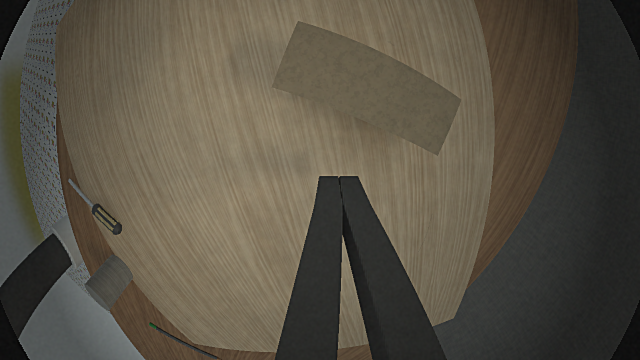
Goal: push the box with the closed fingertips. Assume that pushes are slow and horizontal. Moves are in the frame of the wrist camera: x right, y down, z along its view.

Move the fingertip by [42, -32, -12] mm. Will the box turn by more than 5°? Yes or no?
Yes

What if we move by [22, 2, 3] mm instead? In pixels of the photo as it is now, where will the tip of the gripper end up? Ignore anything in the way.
[380, 191]

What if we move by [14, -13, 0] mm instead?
[365, 162]

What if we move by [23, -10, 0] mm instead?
[383, 167]

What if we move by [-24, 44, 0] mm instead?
[291, 272]
